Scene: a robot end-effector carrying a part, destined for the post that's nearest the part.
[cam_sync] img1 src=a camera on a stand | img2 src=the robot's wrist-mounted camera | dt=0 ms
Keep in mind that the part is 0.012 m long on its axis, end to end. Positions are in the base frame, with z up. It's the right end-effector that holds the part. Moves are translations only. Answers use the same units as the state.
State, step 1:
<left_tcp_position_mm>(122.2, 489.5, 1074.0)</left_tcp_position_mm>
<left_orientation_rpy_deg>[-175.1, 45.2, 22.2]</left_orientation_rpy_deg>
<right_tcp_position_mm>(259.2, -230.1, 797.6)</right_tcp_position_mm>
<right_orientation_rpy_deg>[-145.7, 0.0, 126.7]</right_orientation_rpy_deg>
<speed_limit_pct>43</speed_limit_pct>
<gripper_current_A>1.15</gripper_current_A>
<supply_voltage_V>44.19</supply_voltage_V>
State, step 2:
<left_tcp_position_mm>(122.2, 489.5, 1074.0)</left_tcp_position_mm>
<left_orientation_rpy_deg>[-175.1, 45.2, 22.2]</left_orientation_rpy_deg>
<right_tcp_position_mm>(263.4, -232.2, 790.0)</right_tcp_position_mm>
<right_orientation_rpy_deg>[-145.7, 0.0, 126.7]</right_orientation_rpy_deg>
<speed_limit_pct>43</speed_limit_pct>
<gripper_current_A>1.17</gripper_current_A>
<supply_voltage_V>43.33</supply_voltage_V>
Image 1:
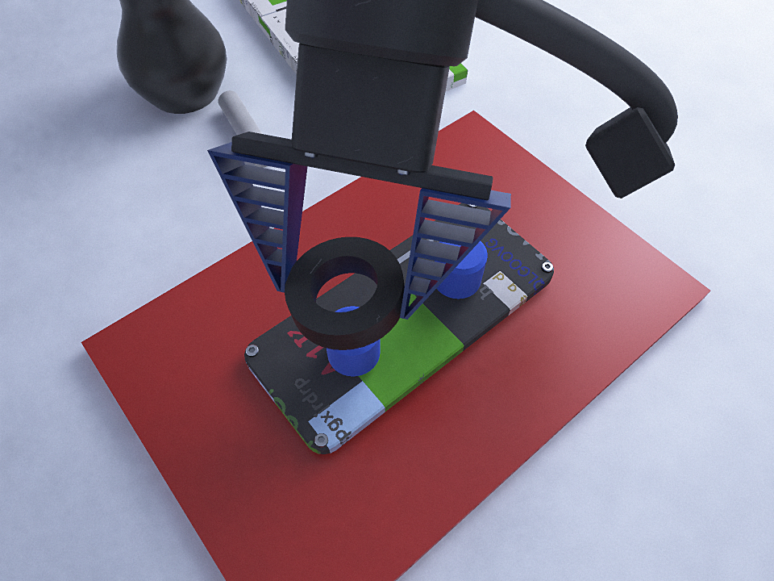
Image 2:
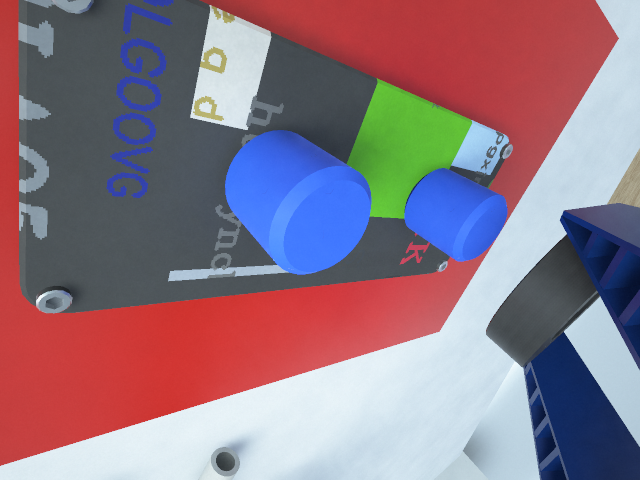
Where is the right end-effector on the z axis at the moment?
790.0
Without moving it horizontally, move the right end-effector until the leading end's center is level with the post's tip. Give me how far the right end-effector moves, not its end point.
(0.0, 0.0, -21.4)
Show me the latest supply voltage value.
43.33 V
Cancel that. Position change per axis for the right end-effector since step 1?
(4.2, -2.1, -7.6)
